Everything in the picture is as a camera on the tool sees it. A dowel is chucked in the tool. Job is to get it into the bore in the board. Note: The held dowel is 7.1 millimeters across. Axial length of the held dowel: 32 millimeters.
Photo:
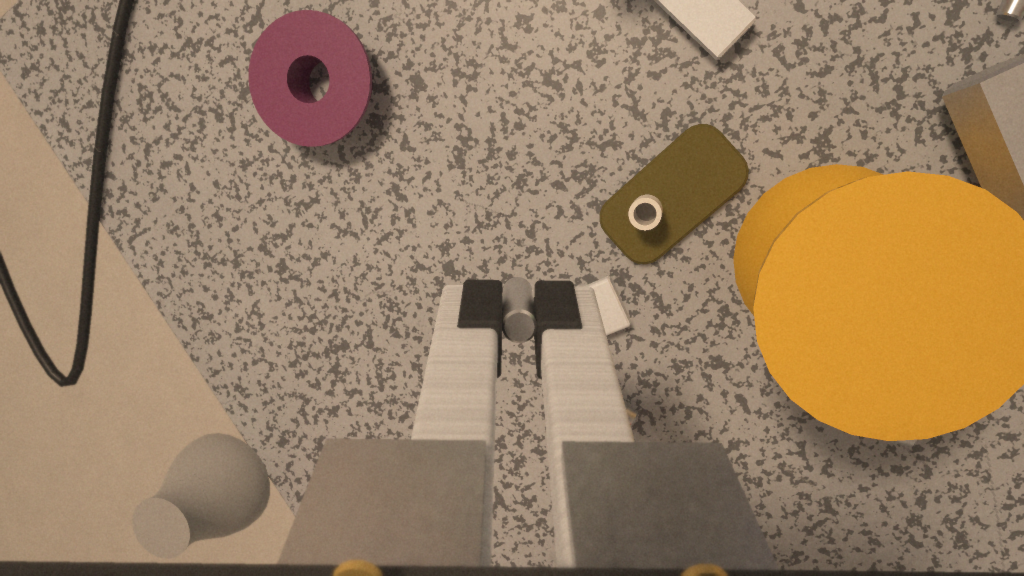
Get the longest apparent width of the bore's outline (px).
23 px
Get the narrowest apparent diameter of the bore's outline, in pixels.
22 px
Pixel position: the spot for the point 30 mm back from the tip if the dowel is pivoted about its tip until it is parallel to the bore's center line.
(487,318)
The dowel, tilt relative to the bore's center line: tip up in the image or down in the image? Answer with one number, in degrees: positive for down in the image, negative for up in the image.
-2
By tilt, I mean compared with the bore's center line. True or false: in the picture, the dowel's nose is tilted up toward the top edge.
True
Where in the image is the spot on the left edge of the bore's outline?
(633,213)
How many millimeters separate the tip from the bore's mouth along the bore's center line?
Unclear when looking along the axis: roughly 69 to 95 mm. A side view would settle it.
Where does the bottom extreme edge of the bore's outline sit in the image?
(644,225)
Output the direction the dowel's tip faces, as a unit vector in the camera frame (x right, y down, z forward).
[0.01, -0.22, 0.97]
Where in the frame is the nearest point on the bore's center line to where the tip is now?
(631,243)
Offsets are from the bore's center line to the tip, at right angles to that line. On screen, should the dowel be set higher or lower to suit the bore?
higher
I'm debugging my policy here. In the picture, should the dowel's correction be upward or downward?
Upward
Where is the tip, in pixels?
(517,290)
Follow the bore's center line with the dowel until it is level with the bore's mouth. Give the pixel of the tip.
(562,249)
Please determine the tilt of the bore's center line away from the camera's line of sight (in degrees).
6°
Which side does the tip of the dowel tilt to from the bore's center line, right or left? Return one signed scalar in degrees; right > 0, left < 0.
-13
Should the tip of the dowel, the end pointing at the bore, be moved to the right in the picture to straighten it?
Yes
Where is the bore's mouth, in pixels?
(644,214)
